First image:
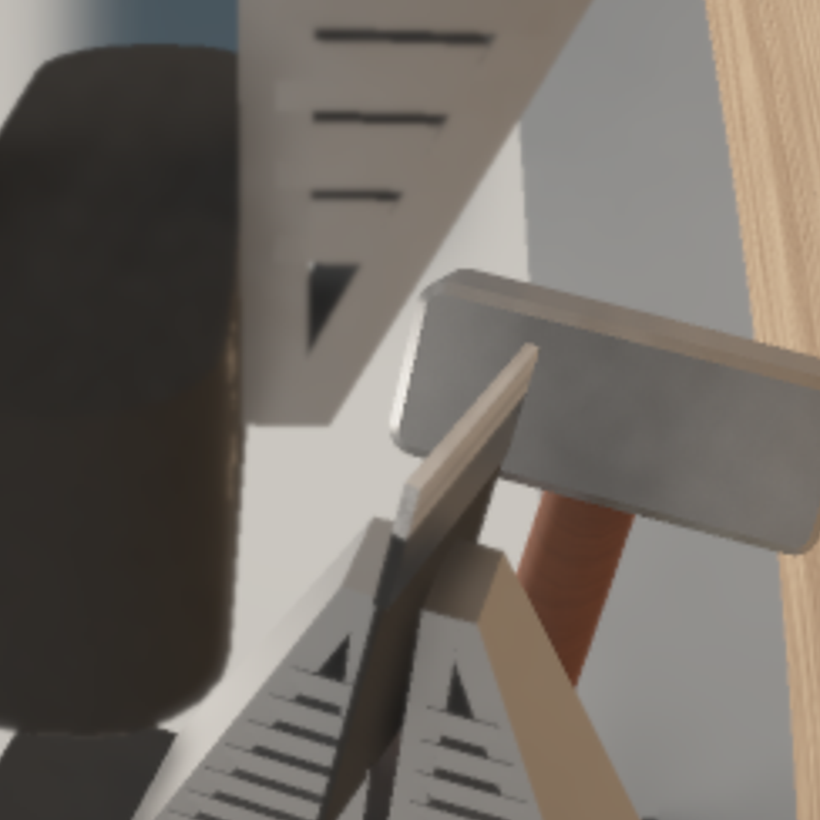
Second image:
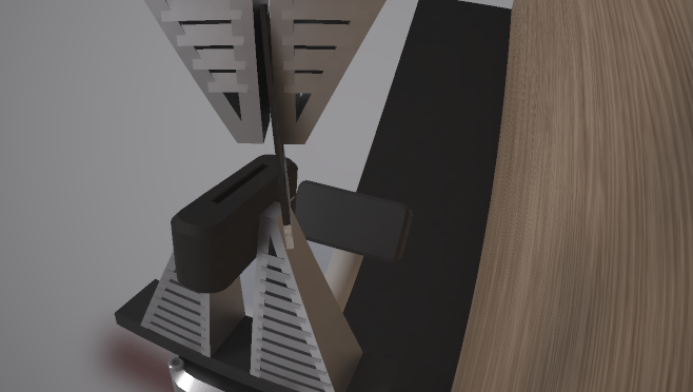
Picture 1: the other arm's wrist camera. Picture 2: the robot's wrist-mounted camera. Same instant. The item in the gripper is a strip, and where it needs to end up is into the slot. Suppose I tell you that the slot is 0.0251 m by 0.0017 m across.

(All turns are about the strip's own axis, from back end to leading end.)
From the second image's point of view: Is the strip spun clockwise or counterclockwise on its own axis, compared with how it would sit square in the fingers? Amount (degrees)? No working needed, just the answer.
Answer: counterclockwise, 7 degrees
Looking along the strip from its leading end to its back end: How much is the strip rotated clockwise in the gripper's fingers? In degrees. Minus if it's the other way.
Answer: 7
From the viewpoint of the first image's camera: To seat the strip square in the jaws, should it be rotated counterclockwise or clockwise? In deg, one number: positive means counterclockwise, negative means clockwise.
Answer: 7
